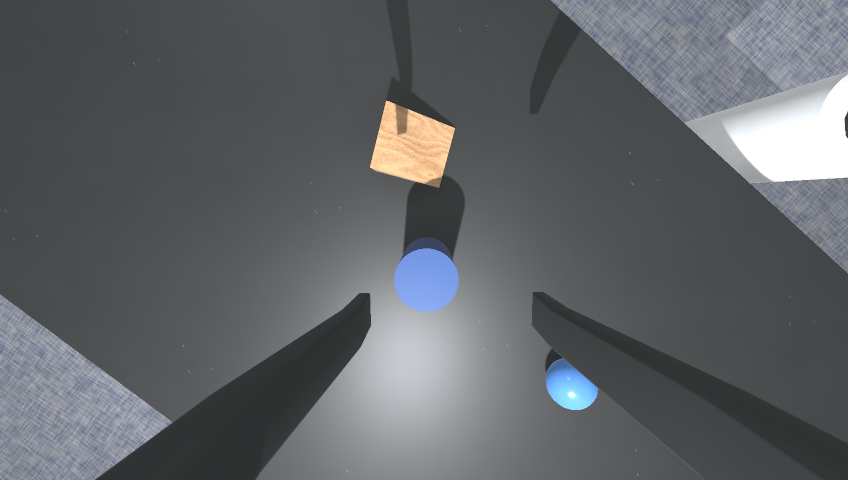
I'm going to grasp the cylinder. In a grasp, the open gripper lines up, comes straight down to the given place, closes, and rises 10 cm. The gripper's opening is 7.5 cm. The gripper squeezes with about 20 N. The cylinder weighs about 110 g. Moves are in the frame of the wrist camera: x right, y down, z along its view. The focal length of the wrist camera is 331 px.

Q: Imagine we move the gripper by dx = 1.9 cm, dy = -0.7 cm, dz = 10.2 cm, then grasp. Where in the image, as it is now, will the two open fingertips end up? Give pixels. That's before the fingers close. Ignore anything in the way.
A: (416, 273) and (513, 273)

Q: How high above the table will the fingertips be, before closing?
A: 5.2 cm

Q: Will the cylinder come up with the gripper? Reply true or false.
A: false

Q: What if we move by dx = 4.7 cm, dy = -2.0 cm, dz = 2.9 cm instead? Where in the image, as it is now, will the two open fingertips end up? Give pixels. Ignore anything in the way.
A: (464, 262) and (601, 261)

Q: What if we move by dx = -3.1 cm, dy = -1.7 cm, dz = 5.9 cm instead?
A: (336, 264) and (453, 264)

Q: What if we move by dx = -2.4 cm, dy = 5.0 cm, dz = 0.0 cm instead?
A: (318, 418) and (479, 417)

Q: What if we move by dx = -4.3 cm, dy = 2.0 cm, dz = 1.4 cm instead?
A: (291, 344) and (438, 344)
